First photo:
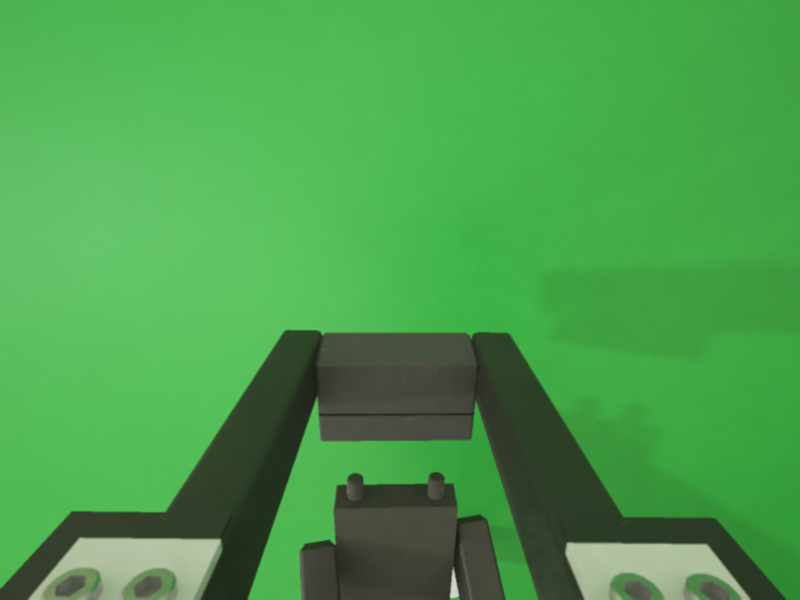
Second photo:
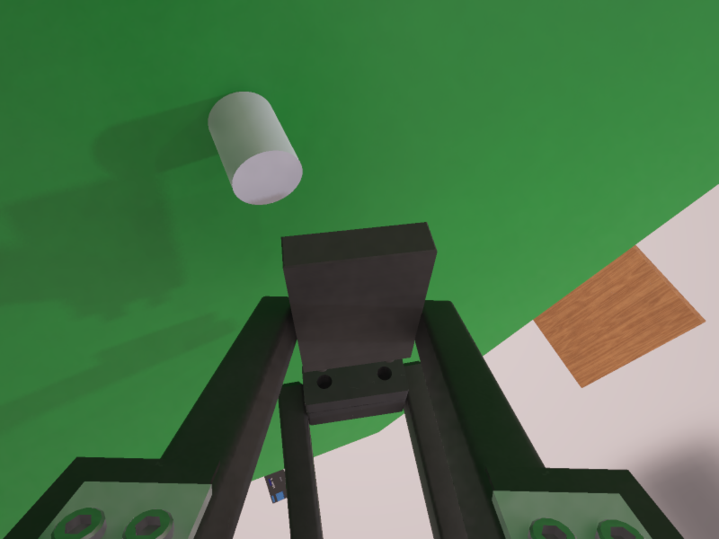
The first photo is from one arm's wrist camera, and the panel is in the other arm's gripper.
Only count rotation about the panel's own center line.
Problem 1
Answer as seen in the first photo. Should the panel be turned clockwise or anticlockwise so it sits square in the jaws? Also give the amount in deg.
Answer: 10° anticlockwise

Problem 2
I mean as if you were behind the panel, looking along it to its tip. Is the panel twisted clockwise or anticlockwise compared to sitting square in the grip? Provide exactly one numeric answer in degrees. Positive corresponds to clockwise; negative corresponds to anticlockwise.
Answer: -10

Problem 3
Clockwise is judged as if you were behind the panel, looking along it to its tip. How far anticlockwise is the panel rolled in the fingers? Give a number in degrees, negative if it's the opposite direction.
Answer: 10

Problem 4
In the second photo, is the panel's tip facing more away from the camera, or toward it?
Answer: away

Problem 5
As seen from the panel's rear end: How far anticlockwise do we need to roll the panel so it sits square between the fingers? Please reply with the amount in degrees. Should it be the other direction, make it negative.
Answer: -10
